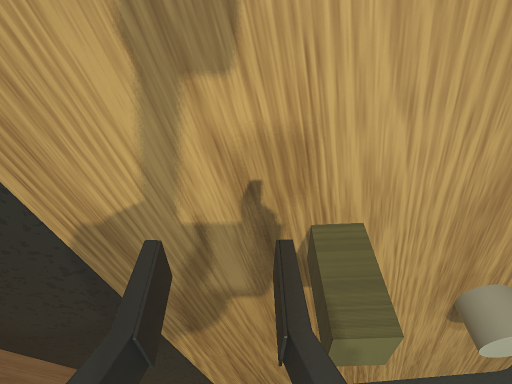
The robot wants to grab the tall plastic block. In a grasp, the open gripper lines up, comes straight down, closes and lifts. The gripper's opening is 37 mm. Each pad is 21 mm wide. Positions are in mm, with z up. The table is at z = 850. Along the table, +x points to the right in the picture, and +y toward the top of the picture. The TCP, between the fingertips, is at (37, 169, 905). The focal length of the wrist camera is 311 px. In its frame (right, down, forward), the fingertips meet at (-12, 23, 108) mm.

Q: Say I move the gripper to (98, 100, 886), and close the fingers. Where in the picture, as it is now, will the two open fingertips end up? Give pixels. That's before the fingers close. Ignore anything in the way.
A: (311, 301) and (378, 301)

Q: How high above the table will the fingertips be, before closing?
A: 36 mm

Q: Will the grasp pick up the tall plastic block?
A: Yes.
